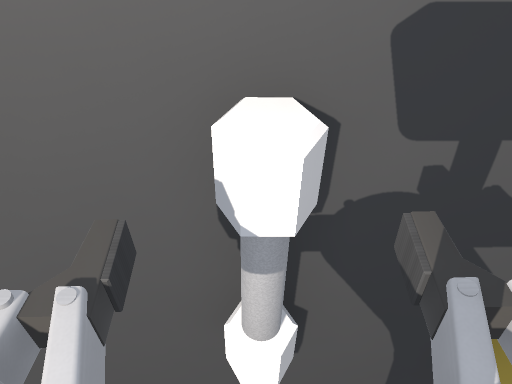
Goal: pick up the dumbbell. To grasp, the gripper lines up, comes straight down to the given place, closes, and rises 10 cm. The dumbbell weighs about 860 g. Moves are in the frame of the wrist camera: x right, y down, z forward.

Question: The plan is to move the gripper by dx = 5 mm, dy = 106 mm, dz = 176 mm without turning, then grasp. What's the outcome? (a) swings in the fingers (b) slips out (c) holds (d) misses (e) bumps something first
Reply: b
